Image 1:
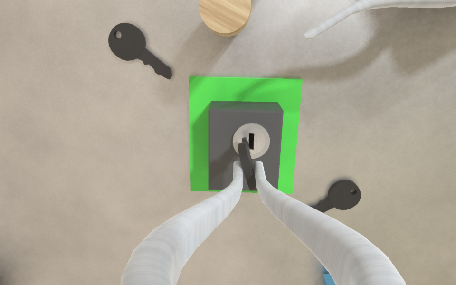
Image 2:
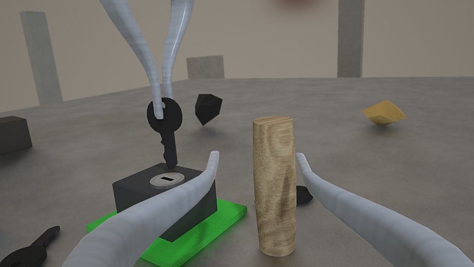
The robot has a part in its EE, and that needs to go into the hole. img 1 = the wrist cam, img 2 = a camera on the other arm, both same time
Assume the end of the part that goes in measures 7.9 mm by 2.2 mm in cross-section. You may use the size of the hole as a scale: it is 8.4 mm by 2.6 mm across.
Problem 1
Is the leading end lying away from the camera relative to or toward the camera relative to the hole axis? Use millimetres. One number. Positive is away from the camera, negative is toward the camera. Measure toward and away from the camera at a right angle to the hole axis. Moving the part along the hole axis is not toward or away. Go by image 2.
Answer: 1
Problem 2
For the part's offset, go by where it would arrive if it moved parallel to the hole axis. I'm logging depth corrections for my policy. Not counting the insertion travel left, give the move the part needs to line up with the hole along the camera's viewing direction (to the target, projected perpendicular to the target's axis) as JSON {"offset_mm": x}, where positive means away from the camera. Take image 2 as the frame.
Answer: {"offset_mm": -1}
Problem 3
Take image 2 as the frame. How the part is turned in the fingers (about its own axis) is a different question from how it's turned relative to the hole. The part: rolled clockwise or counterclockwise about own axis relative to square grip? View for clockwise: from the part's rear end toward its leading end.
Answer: counterclockwise
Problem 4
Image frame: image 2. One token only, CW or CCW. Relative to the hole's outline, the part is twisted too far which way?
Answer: CCW
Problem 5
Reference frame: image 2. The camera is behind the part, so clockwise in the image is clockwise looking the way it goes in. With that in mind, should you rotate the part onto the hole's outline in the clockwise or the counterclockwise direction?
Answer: Rotate it in the clockwise direction.
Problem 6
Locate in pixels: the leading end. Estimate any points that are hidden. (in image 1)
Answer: (246, 143)
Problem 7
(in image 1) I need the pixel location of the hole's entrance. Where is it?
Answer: (251, 141)
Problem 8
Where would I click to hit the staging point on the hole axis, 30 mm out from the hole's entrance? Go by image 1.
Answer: (254, 163)
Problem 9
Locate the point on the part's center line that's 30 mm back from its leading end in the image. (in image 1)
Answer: (248, 166)
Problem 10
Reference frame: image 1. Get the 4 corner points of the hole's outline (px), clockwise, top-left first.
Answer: (248, 133), (254, 133), (253, 149), (248, 149)
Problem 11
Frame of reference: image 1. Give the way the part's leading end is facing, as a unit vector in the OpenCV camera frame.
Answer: [0.02, -0.31, 0.95]
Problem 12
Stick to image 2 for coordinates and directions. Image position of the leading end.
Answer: (170, 168)
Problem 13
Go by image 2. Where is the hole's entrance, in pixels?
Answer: (167, 178)
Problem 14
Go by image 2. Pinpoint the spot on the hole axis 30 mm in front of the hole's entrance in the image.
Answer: (160, 125)
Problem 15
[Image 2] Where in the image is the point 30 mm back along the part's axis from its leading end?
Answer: (164, 115)
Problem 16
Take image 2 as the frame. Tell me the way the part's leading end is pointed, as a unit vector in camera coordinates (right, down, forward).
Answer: [0.06, 0.96, 0.26]
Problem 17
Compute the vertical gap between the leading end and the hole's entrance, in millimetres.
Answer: 5 mm
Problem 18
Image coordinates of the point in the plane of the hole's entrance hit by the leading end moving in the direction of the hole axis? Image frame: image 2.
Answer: (172, 177)
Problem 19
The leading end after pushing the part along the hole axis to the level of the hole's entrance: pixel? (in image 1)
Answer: (245, 139)
